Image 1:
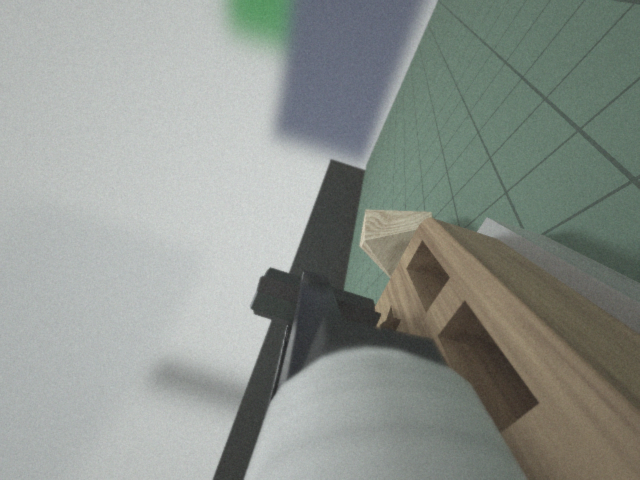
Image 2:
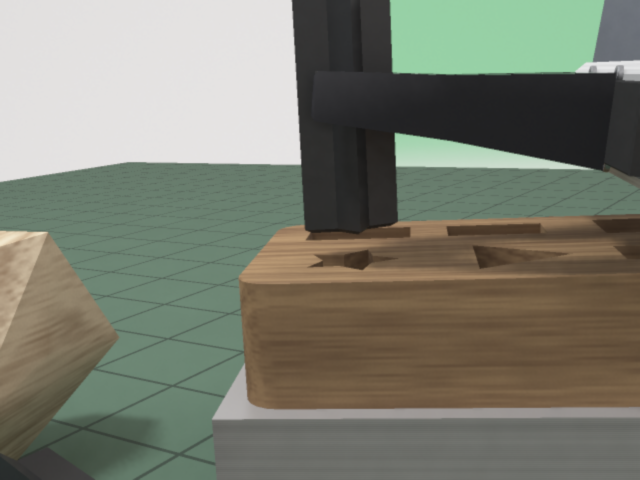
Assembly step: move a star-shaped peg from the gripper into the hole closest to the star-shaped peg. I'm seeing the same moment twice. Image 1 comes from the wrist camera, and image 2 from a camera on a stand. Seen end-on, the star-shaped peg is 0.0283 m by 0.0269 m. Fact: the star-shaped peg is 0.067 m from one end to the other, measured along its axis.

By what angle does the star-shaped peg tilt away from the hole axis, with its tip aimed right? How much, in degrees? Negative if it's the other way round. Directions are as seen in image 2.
0.0

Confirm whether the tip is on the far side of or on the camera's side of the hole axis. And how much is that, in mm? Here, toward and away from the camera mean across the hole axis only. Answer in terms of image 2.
0 mm

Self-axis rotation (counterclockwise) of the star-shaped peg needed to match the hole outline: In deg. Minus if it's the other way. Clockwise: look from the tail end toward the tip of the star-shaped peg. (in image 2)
0.0
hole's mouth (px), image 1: (388, 330)
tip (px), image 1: (371, 325)
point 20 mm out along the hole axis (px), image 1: (355, 320)
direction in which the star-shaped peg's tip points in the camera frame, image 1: [0.95, 0.30, 0.01]
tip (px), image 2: (348, 227)
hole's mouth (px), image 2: (350, 259)
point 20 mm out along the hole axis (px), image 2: (346, 194)
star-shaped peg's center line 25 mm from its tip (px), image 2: (344, 144)
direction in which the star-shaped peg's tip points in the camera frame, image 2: [0.05, 0.98, 0.19]
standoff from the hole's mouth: 10 mm
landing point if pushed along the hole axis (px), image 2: (350, 259)
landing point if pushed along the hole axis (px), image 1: (388, 330)
